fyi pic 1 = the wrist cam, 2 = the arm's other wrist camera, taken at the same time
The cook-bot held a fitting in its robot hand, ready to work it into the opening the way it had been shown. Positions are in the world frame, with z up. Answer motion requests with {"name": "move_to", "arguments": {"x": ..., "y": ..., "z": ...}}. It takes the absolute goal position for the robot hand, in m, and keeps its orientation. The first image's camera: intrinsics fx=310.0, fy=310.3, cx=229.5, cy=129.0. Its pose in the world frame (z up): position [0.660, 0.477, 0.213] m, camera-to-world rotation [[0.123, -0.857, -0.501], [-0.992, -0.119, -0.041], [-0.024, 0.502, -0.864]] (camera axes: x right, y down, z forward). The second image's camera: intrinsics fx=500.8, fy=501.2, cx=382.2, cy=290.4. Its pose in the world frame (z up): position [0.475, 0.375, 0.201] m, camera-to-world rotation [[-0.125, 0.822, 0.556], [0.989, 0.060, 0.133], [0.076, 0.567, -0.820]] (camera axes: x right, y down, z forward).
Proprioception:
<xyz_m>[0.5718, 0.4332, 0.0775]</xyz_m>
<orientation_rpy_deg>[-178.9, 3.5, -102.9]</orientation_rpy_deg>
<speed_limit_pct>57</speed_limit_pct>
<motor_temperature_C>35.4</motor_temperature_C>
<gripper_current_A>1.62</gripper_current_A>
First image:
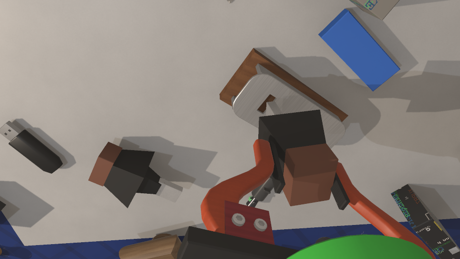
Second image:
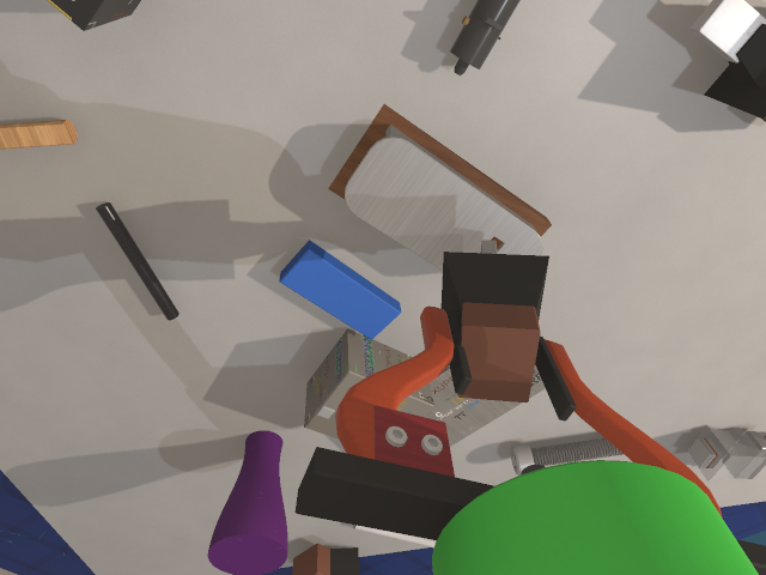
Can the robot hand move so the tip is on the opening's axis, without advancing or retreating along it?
{"name": "move_to", "arguments": {"x": 0.5733, "y": 0.4348, "z": 0.0777}}
